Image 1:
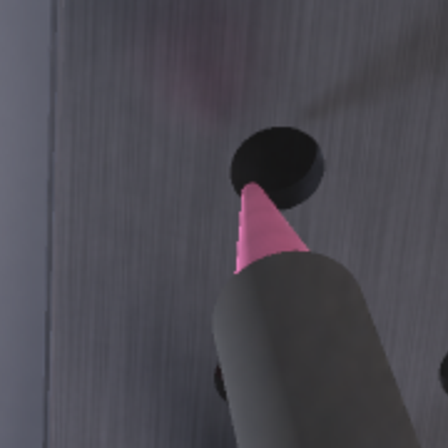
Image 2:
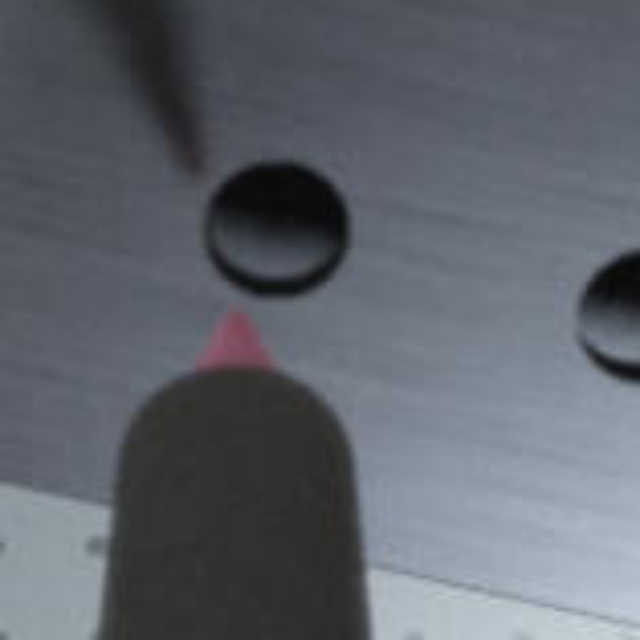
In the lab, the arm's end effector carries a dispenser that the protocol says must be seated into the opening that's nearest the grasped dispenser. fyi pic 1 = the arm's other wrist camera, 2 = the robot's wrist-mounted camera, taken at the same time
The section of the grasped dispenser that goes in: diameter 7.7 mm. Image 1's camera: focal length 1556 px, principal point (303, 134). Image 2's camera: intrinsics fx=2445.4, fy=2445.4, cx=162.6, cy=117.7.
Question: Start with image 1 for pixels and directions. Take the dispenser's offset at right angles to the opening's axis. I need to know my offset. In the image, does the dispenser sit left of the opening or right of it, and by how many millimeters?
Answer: Left of it, 2.6 mm
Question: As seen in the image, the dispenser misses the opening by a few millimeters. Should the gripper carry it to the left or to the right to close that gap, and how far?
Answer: To the right, 2.6 mm
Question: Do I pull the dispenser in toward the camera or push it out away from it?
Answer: Push it out away from the camera, 2.4 mm.
